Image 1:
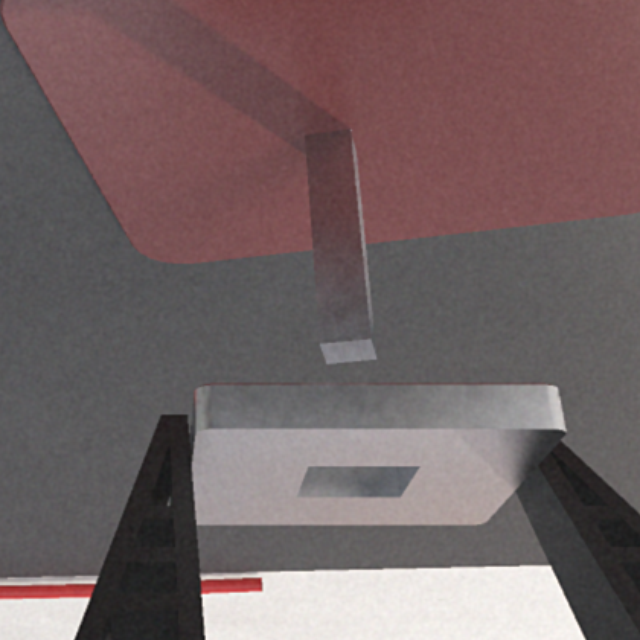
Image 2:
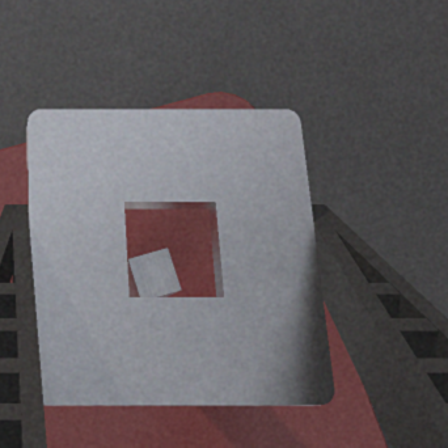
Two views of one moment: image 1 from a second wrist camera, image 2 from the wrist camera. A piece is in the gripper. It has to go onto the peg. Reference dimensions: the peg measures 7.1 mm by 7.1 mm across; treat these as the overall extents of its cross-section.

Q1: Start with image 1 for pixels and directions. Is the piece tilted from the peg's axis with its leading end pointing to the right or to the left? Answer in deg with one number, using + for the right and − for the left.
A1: -0.6

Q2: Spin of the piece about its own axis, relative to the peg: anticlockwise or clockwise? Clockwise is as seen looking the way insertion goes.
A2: clockwise

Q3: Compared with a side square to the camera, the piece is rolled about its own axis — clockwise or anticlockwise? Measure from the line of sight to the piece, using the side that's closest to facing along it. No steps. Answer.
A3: clockwise

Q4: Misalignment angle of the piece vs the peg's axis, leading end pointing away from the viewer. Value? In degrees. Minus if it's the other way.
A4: -2.0

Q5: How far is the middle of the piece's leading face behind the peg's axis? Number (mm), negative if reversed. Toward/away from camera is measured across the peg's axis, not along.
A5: 2

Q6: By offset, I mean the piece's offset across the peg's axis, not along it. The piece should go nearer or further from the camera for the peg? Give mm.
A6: Nearer, 2 mm.

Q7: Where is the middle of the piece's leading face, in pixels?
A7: [352, 440]

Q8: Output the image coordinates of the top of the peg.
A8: [348, 351]

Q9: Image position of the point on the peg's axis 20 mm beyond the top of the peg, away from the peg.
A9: [360, 493]

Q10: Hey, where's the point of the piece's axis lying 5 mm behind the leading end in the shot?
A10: [355, 477]

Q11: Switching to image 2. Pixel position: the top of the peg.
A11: [154, 274]

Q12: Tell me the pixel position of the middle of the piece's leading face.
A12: [167, 254]

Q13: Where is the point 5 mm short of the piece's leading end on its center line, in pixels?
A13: [172, 249]

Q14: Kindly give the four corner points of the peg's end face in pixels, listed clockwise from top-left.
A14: [128, 259], [167, 247], [181, 289], [141, 301]

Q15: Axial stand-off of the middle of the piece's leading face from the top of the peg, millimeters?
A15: 12 mm

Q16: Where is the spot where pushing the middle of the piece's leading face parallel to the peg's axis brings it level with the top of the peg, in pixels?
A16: [155, 263]

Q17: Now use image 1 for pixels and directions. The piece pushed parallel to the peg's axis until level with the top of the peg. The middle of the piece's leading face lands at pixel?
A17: [345, 357]
